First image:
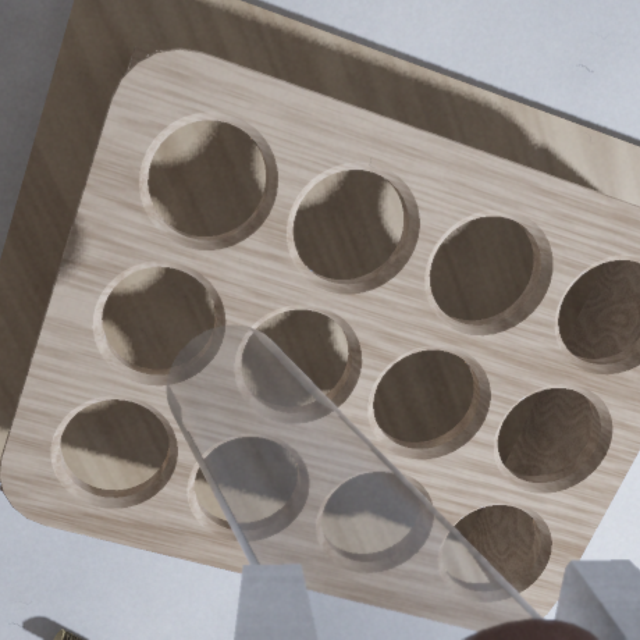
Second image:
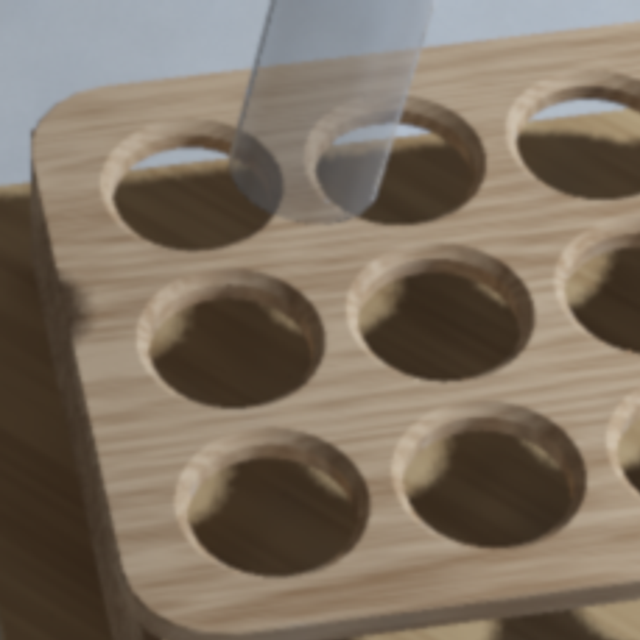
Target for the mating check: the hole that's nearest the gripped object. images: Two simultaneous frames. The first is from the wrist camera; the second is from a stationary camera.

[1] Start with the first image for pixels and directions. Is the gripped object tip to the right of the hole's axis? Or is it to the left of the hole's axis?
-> Right
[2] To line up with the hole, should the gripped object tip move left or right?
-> Left
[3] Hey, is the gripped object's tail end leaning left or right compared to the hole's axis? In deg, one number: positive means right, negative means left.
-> 10
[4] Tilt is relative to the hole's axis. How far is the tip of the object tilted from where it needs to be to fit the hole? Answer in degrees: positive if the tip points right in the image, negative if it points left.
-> -10°
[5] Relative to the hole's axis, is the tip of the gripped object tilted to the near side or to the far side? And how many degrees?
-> 2° to the near side
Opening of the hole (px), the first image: [159, 324]
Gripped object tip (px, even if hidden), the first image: [225, 381]
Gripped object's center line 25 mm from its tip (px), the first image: [269, 442]
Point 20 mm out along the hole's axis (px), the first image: [163, 357]
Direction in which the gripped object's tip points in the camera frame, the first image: [-0.25, -0.27, 0.93]
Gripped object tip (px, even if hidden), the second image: [302, 176]
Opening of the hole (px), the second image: [231, 338]
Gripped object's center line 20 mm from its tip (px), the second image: [329, 83]
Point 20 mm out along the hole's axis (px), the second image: [235, 258]
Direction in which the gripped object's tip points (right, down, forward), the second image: [-0.15, 0.61, 0.78]
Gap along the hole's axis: 33 mm
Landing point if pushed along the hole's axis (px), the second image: [290, 312]
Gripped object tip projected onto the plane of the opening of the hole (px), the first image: [208, 323]
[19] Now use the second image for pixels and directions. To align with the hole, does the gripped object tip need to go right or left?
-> Left
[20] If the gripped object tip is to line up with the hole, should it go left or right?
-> Left
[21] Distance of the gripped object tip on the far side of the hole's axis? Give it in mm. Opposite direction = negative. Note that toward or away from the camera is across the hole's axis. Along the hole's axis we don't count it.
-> 7
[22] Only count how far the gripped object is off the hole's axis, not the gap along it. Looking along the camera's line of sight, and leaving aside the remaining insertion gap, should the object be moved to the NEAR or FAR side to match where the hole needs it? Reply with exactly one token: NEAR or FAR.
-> NEAR
